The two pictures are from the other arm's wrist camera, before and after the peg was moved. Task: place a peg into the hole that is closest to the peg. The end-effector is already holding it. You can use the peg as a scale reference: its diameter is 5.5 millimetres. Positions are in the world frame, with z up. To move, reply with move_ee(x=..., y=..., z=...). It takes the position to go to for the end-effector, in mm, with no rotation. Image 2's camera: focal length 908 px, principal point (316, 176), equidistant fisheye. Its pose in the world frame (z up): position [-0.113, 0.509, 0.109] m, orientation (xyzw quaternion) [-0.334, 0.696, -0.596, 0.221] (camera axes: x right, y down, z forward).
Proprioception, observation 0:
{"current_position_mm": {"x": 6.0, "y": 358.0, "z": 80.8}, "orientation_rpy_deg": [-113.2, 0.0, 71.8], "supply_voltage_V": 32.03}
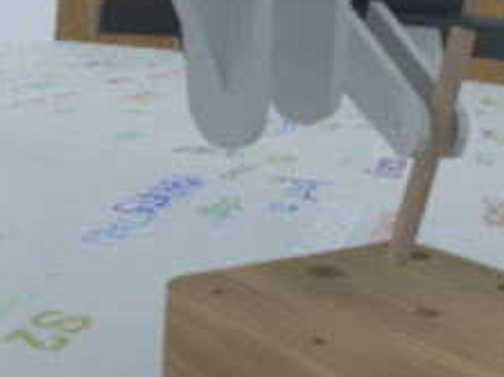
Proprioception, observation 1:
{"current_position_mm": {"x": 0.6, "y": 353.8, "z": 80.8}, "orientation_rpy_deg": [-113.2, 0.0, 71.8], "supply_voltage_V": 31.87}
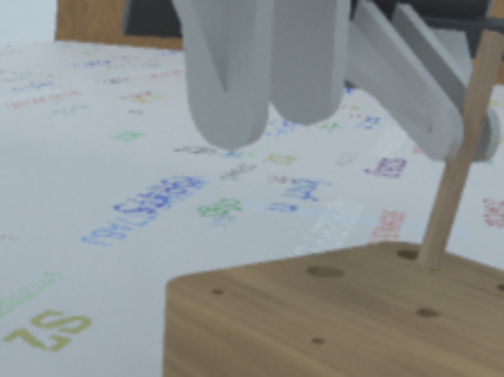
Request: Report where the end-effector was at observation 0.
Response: {"x": 6.0, "y": 358.0, "z": 80.8}

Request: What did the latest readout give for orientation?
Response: [-113.2, 0.0, 71.8]

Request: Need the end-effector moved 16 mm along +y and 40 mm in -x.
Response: move_ee(x=-39.4, y=369.8, z=80.8)
